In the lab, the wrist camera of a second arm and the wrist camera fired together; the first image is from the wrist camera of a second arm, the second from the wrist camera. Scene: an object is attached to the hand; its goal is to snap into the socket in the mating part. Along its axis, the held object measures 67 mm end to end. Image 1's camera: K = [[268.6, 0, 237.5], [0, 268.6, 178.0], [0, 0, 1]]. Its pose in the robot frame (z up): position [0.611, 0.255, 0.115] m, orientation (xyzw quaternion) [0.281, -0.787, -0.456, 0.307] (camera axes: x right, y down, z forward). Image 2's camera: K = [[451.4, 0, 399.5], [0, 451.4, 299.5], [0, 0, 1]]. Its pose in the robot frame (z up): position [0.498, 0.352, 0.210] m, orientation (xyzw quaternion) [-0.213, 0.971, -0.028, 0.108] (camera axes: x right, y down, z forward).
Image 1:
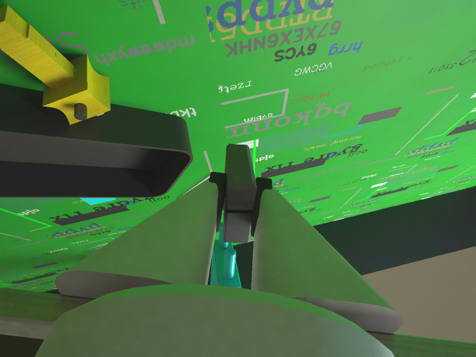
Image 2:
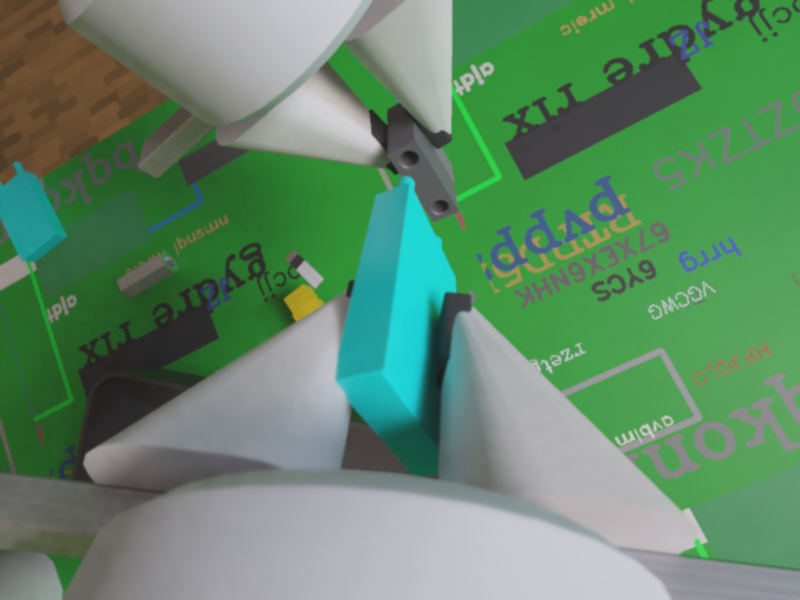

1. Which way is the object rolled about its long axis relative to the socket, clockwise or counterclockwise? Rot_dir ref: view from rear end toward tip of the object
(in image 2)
Clockwise
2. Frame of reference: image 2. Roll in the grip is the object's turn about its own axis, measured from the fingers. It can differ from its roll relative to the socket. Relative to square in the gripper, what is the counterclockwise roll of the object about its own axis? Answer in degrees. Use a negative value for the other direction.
30
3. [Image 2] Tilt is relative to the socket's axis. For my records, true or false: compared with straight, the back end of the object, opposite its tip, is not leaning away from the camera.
True
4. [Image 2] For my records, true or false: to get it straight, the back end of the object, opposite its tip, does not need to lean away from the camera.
False
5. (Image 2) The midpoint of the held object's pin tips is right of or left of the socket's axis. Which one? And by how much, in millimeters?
Left, 1.9 mm
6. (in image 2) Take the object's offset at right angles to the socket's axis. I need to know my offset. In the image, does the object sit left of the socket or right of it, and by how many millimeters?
Left of it, 1.9 mm
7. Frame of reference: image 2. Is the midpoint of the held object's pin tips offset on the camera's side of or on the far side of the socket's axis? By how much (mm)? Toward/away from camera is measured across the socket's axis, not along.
Far side, 0.7 mm
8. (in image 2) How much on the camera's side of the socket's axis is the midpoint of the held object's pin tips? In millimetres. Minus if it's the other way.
-0.7
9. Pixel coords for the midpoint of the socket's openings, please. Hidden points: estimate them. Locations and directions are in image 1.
(234, 215)
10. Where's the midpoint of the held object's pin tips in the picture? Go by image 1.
(227, 235)
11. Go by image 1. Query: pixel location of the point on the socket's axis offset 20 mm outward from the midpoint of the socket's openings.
(231, 251)
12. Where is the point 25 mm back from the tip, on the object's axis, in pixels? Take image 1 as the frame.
(223, 284)
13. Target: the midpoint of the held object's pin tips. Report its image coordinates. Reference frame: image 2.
(420, 213)
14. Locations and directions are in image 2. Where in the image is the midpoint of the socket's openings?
(425, 185)
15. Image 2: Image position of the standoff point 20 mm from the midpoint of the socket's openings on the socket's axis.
(429, 234)
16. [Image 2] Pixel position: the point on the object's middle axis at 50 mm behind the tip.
(407, 353)
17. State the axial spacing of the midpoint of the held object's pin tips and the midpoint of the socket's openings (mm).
10.8 mm
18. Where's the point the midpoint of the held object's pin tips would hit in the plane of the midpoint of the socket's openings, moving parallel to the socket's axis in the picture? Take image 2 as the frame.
(418, 187)
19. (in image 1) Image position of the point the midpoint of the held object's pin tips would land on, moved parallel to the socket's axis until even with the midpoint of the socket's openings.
(229, 215)
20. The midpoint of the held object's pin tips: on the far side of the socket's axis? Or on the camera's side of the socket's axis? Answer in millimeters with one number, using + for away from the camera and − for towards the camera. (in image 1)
-0.3
